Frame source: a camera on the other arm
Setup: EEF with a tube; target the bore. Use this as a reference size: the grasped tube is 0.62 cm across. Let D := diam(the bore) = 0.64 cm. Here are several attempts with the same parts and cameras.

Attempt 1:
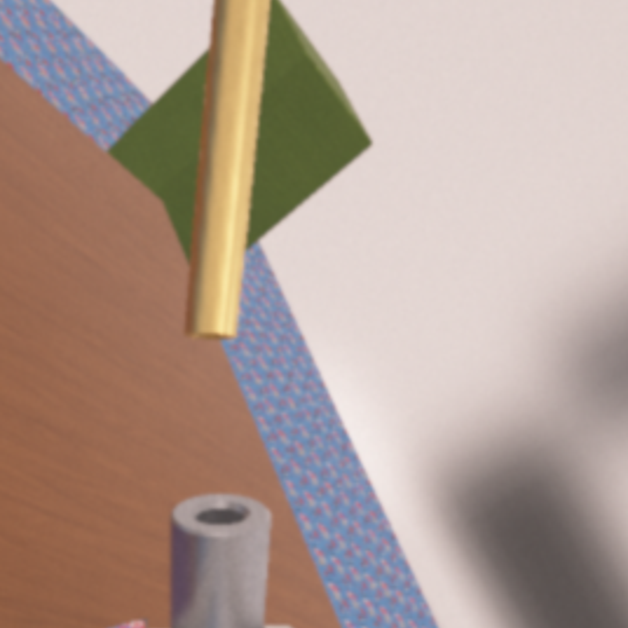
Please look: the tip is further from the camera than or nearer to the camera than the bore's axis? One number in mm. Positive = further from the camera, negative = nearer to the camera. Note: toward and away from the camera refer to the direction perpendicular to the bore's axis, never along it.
-1.4
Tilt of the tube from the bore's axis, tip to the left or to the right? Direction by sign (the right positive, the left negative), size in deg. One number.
-4

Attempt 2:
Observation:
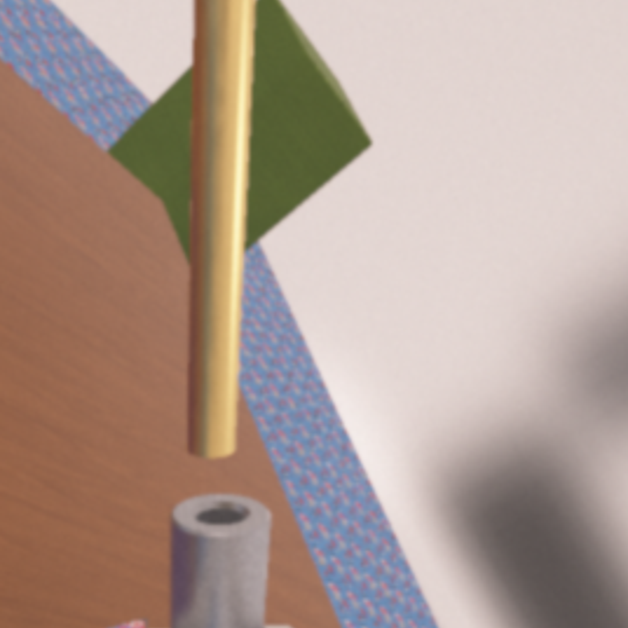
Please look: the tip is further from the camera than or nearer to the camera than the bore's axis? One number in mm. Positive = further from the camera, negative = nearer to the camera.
0.7
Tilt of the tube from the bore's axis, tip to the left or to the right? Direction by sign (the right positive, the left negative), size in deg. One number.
0

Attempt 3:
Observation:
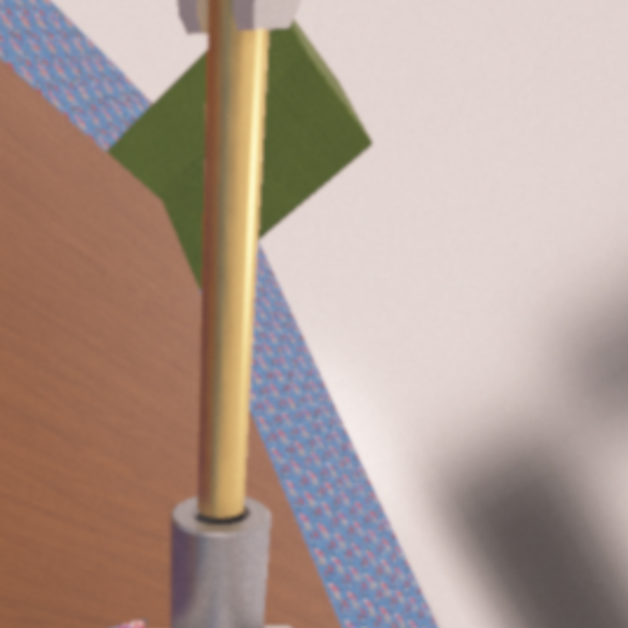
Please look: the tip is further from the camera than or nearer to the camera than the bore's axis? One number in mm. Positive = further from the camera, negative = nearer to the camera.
0.0
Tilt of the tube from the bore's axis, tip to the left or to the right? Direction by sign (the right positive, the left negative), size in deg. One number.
0

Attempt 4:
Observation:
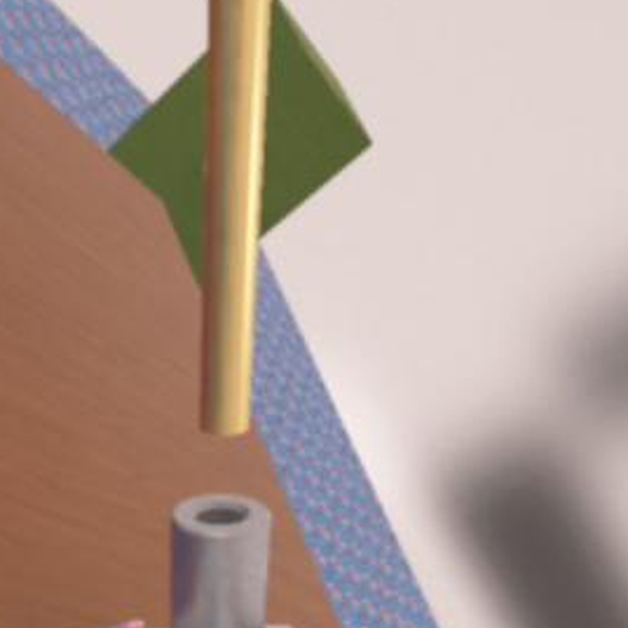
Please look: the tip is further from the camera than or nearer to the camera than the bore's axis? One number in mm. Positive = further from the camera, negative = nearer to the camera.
-0.1
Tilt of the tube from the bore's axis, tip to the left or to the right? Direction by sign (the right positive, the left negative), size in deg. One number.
0
